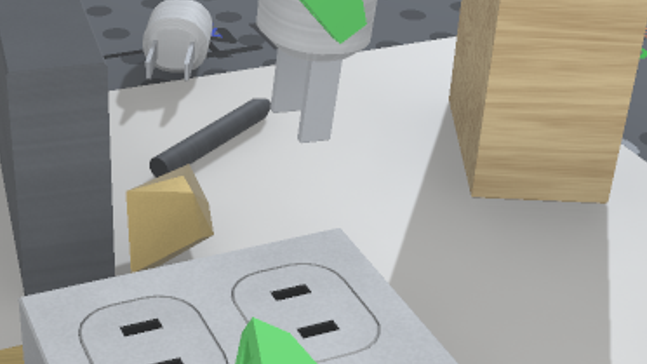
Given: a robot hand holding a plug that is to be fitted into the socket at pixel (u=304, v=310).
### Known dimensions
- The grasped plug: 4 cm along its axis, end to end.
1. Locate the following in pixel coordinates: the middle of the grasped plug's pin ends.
(299, 125)
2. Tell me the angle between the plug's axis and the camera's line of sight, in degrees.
63
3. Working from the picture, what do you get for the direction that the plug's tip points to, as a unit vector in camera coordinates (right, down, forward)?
[-0.08, 0.87, 0.48]
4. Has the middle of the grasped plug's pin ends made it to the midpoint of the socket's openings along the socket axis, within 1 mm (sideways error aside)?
No
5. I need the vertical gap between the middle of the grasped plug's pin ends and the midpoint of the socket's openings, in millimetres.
34.7
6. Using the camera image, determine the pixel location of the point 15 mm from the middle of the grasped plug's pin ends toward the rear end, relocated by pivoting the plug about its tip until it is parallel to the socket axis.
(303, 56)
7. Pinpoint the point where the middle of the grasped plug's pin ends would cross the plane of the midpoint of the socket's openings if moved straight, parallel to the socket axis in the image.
(291, 269)
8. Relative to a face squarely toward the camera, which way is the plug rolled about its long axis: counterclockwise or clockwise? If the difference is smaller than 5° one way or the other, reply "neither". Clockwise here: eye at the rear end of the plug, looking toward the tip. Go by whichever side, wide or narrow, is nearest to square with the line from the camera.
Counterclockwise
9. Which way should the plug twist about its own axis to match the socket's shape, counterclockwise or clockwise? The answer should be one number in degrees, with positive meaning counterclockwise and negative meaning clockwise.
0
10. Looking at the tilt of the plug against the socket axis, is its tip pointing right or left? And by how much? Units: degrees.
4° left
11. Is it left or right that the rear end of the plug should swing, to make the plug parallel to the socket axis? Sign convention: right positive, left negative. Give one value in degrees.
-4
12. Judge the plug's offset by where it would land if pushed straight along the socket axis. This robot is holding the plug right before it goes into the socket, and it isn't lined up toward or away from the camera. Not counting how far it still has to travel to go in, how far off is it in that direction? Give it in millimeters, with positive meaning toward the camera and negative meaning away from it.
-13.5 mm
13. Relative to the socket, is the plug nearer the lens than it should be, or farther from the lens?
Farther
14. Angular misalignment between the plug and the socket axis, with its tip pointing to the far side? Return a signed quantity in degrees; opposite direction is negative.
-2
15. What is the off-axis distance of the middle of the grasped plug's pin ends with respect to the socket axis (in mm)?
13.9
